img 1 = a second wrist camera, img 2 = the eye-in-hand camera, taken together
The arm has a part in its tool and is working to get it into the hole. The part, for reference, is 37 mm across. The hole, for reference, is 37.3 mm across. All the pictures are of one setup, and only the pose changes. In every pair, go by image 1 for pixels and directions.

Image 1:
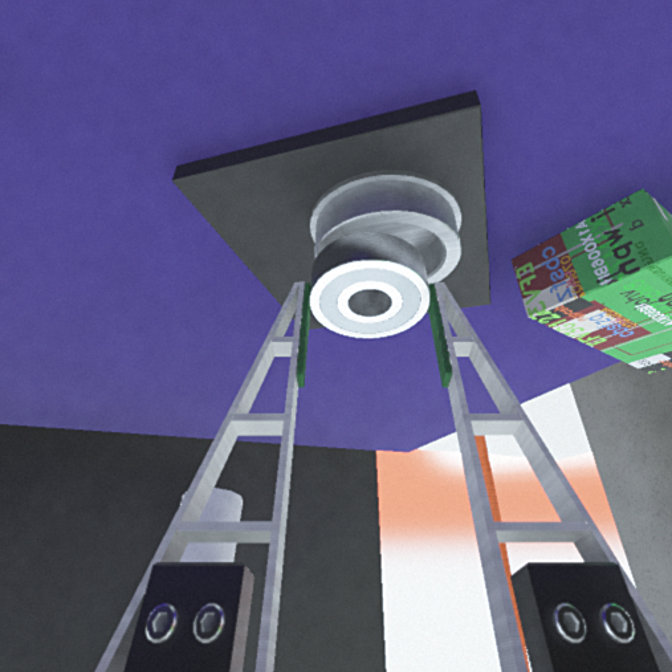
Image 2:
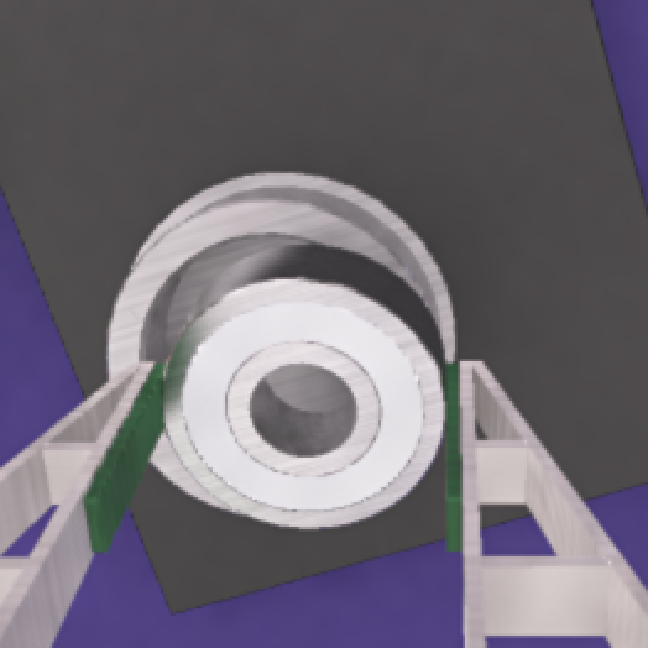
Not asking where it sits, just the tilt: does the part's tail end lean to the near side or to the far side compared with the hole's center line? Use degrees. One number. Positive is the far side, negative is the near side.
-10
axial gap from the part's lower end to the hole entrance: 4.9 mm

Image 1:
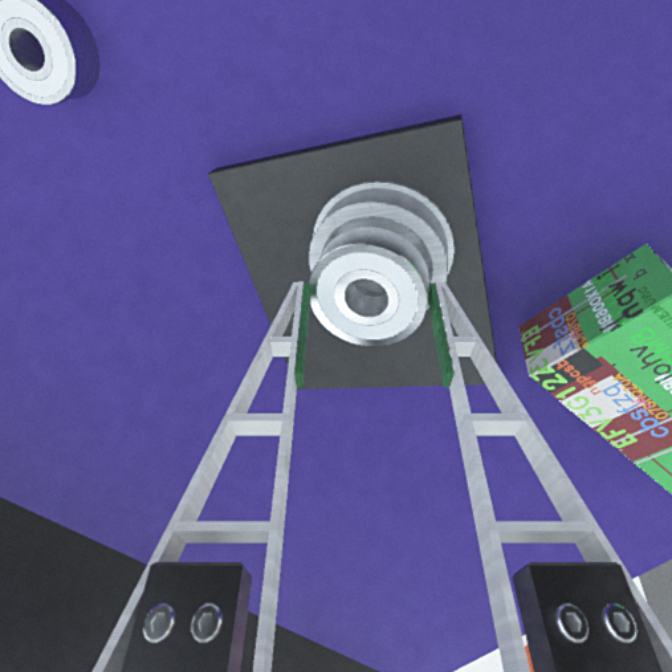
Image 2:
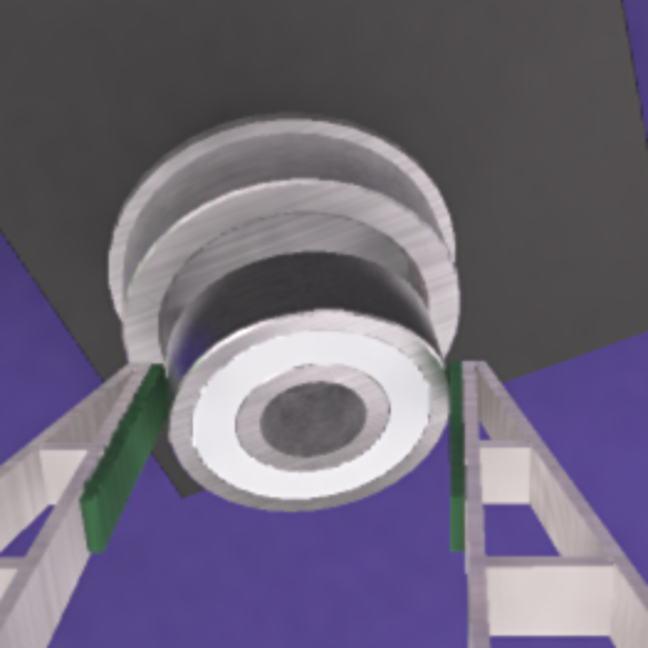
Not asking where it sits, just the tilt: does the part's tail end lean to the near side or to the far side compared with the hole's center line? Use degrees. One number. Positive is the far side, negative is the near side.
-3
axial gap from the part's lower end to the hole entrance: 7.0 mm
